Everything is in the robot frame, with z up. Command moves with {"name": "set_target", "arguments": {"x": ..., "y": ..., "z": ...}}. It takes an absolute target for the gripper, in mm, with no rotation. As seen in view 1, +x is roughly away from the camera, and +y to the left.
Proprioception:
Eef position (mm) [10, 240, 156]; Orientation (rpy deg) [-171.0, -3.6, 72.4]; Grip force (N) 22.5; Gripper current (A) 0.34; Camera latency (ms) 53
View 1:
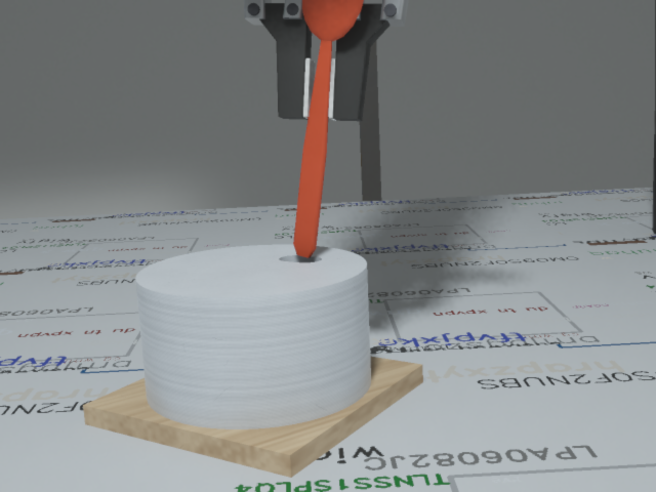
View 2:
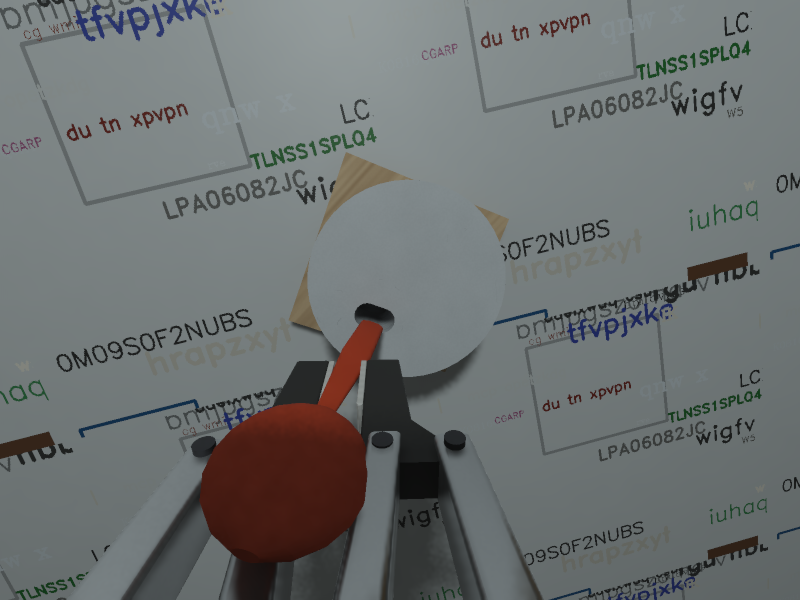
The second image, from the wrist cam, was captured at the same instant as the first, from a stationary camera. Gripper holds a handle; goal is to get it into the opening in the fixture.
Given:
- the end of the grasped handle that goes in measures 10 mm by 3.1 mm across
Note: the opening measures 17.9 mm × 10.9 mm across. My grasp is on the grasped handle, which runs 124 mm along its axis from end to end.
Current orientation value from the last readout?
[-171.0, -3.6, 72.4]
